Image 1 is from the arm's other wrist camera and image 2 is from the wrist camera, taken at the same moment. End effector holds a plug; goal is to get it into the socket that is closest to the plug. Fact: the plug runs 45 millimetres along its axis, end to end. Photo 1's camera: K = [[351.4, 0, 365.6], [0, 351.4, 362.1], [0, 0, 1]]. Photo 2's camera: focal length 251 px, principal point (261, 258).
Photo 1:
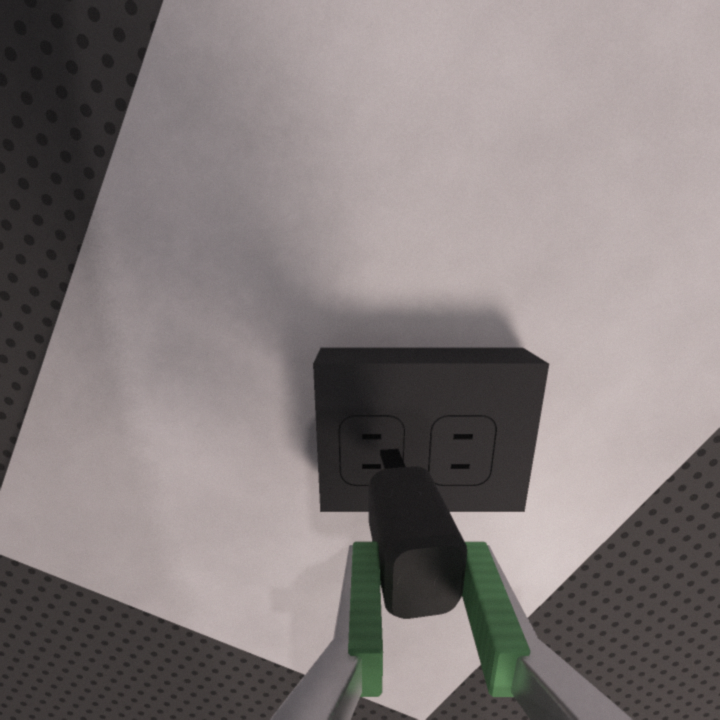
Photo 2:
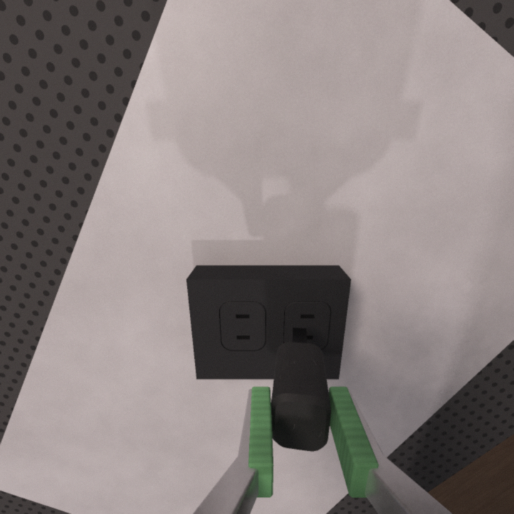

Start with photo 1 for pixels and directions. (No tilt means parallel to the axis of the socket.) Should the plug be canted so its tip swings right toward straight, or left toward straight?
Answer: Right
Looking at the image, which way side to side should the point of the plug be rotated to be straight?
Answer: Right
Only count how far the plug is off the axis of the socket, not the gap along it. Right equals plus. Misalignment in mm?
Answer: 5.7 mm
